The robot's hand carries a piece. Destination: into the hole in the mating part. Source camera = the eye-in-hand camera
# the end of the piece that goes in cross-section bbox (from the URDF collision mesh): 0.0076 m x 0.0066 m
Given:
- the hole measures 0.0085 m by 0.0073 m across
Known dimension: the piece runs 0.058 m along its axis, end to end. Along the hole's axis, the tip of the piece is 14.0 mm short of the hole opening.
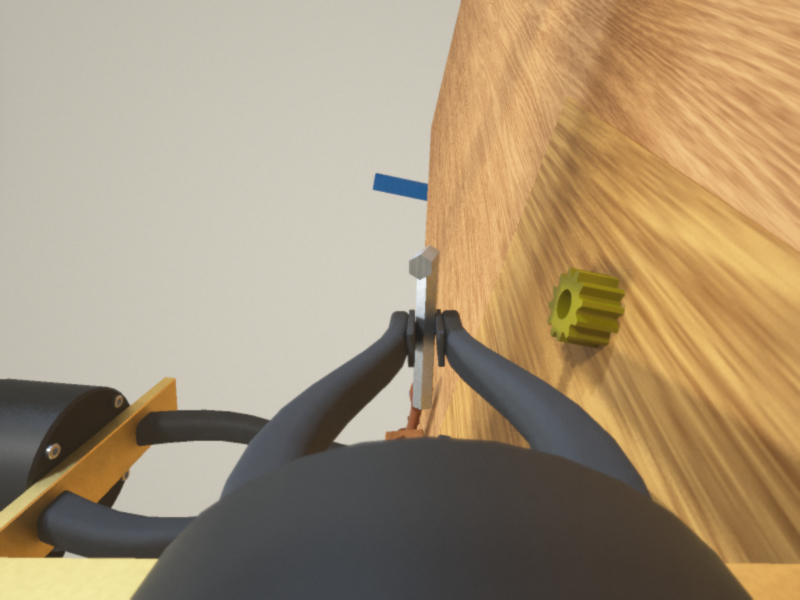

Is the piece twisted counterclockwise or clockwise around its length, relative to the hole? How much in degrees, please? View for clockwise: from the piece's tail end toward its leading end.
10 degrees clockwise
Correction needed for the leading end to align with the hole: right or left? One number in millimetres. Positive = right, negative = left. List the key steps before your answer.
Leading end at x=422, y=405, hole at x=404, y=441
Gap along the axis ≈ 14.0 mm
Pushed straight in, it lands at x=425, y=439
Its miss has a component of 21.2 px right
Scale that way ≈ 2.7 px/mm
Offset = 21.2 / 2.7 = 7.9 mm
=> -7.9
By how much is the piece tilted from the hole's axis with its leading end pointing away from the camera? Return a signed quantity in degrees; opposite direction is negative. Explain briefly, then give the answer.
If it were straight, the piece would be seen about 61° from end-on
It's seen about 62° from end-on
Its tail end leans 62 - 61 = 1° away from the camera, so its leading end points toward the camera
=> -1
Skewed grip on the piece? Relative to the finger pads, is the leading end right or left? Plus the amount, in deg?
4 degrees left
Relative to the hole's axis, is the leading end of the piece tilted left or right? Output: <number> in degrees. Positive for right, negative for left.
-7
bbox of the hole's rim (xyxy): [394, 435, 413, 447]
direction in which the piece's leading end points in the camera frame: [-0.03, 0.97, 0.25]
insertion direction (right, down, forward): [0.09, 0.96, 0.26]
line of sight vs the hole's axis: 57 degrees
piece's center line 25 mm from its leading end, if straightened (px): x=416, y=341
